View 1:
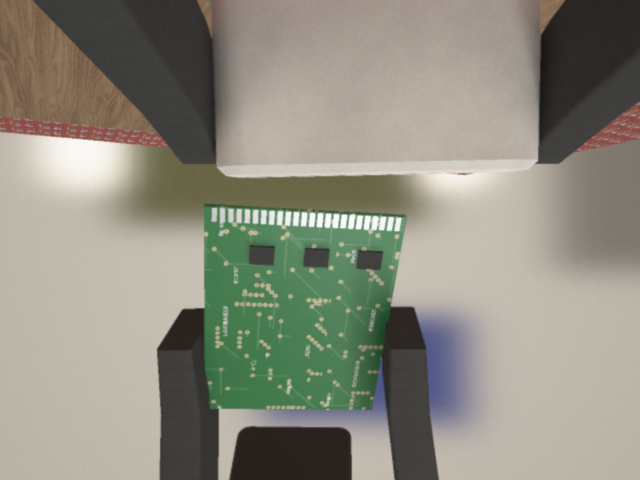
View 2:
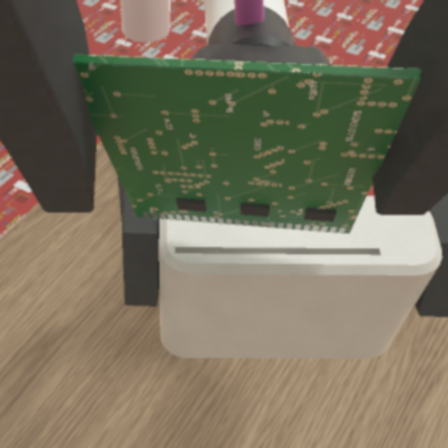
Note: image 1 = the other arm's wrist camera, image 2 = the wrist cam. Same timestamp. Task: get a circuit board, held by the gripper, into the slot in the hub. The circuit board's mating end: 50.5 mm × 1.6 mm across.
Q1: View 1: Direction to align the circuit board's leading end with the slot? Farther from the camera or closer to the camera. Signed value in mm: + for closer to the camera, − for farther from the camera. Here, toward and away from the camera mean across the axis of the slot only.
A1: -1.6
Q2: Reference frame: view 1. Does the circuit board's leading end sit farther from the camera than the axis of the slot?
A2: No
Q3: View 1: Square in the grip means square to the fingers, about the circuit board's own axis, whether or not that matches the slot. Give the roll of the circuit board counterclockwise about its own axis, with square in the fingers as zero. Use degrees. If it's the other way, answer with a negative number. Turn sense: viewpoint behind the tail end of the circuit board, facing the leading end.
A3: -7
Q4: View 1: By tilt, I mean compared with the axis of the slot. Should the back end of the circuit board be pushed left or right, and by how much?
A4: Right, 7°
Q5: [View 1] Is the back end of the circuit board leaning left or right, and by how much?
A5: Left, 7°
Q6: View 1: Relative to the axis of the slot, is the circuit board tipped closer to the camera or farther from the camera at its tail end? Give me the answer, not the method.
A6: Farther
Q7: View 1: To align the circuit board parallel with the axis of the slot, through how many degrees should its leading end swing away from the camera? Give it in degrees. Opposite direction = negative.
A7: 20
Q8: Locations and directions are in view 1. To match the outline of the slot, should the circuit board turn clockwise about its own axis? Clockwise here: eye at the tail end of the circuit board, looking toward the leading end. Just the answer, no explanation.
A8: No
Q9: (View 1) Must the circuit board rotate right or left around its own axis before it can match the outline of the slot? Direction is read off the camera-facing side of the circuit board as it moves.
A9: Left
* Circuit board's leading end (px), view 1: (307, 210)
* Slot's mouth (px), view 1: (346, 175)
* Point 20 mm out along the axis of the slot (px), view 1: (347, 254)
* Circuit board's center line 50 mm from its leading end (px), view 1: (293, 369)
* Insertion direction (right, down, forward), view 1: [-0.02, -1.00, -0.10]
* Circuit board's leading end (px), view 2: (241, 222)
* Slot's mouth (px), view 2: (277, 250)
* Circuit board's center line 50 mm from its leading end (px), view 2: (237, 118)
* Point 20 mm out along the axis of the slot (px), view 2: (291, 196)
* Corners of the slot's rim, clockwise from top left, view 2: (175, 246), (379, 248), (380, 255), (175, 253)
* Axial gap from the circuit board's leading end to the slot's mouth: 8.5 mm
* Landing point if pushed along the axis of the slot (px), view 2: (237, 244)
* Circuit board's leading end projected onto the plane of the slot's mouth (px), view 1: (306, 175)
